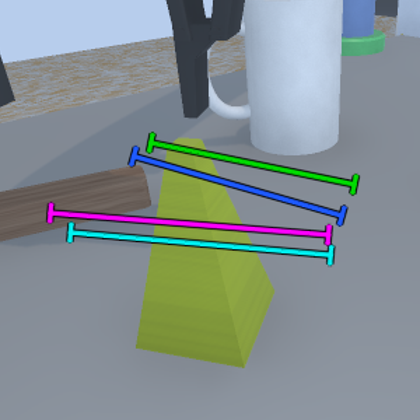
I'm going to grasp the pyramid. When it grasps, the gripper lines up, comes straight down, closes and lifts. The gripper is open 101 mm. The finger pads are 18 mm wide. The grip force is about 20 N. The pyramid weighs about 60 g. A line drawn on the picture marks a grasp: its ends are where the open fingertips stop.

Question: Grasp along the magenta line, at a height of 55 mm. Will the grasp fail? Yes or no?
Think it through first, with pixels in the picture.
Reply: Open fingertips: (50, 212) and (328, 234)
Way in: clear.
The fingers overlap it by 25 mm from their tips.
Width at the pads: 19 mm
Once gripped, the pads press on it about 15° from head-on.
Weight: about 60 g
Center of mass: (203, 272), 7 mm horizontally from the middle of where it's gripped
The pads can hold that.
Answer: No
